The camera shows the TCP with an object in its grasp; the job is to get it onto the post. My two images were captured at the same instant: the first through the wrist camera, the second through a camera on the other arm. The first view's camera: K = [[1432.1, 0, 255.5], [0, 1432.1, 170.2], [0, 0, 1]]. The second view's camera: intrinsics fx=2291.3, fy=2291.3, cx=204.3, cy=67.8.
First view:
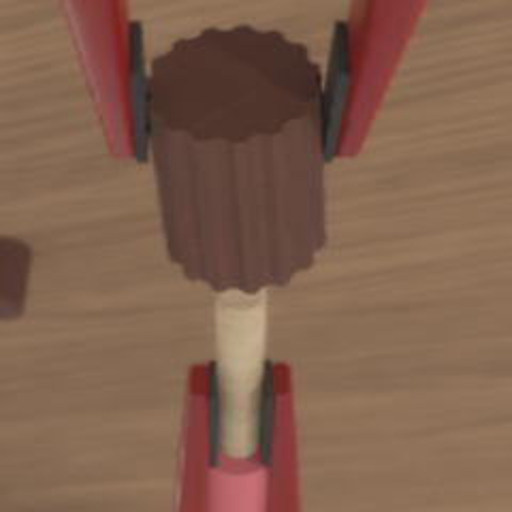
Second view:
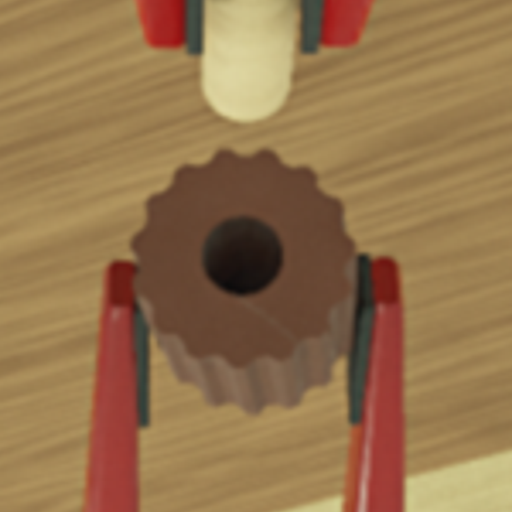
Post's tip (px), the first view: (241, 293)
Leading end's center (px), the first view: (245, 232)
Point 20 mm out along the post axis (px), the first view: (243, 200)
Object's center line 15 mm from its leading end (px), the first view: (237, 140)
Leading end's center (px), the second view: (242, 255)
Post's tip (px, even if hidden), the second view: (246, 83)
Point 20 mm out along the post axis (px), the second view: (241, 178)
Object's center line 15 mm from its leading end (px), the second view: (250, 294)
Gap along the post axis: 21.9 mm
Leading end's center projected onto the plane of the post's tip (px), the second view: (247, 158)
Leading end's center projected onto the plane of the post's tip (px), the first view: (242, 333)

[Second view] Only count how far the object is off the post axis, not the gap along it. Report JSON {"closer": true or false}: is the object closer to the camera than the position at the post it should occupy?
{"closer": true}

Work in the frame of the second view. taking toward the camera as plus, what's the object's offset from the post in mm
+6.3 mm

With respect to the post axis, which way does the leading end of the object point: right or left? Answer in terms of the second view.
Left

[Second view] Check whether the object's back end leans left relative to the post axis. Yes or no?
No

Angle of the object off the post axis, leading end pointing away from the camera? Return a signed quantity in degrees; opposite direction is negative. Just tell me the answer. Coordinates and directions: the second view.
-6.5

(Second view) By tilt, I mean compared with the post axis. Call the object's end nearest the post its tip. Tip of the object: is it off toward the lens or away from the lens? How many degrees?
Toward the lens, 6.5°

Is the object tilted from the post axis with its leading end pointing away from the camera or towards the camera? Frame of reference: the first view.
Towards

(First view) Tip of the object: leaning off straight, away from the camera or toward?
Toward
